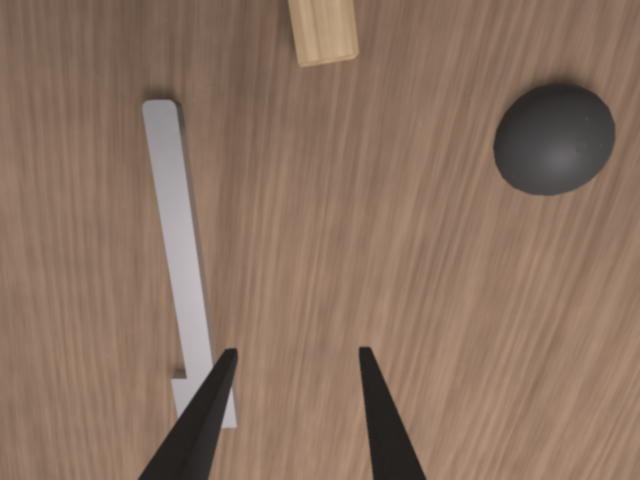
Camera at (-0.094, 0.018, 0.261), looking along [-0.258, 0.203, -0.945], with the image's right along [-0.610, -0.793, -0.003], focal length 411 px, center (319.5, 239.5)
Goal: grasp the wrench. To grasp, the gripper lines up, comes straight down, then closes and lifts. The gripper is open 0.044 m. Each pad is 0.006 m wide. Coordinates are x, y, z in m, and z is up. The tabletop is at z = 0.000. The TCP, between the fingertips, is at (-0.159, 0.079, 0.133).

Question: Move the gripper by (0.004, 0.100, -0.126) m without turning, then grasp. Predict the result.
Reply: It's held firmly, and lifts cleanly.

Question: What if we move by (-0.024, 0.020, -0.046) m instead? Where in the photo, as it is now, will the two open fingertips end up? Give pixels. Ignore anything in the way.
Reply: (257, 352) and (346, 351)

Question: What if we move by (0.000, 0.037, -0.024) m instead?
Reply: (185, 364) and (285, 363)

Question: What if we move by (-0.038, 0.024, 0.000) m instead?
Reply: (254, 449) and (364, 447)

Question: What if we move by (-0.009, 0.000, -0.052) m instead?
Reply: (270, 304) and (360, 303)

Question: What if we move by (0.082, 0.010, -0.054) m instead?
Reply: (122, 168) and (221, 166)

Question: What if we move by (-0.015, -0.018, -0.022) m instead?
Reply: (305, 325) and (411, 323)
